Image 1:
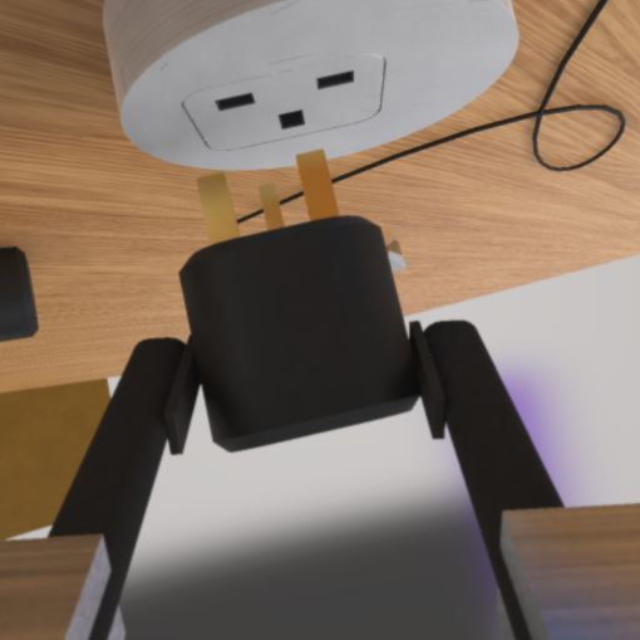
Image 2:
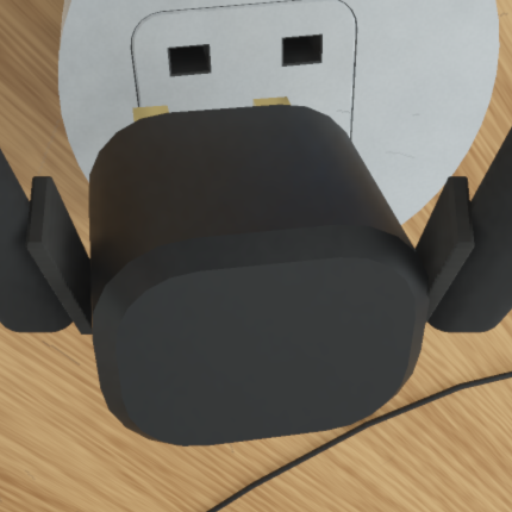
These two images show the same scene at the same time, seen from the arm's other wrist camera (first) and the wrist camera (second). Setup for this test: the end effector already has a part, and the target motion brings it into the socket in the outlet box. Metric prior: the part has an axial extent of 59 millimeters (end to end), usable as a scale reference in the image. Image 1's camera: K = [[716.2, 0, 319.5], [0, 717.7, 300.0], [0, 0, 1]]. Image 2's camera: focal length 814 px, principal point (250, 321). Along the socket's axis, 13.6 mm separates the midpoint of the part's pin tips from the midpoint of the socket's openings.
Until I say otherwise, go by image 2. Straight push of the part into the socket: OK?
No. Shift the part 9.7 mm right and 2.5 mm closer to the camera. Then guide it straight in.
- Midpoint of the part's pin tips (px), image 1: (264, 178)
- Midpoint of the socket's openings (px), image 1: (289, 107)
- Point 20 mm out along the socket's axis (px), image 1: (306, 191)
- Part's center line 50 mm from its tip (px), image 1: (312, 390)
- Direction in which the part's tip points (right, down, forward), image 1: [-0.22, -0.96, 0.14]
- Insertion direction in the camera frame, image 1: [-0.20, -0.97, 0.12]
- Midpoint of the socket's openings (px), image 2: (247, 101)
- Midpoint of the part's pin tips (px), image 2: (212, 158)
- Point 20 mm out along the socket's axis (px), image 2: (263, 148)
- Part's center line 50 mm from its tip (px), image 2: (257, 318)
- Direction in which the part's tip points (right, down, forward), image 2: [-0.17, -0.62, 0.77]
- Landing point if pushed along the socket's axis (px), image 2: (204, 126)
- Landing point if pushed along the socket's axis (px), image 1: (253, 123)

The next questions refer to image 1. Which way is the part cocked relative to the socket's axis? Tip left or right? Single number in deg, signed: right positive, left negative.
-1.1

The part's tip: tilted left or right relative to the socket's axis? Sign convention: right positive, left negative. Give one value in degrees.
-1.1

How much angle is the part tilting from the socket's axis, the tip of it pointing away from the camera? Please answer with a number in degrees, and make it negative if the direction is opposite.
1.2
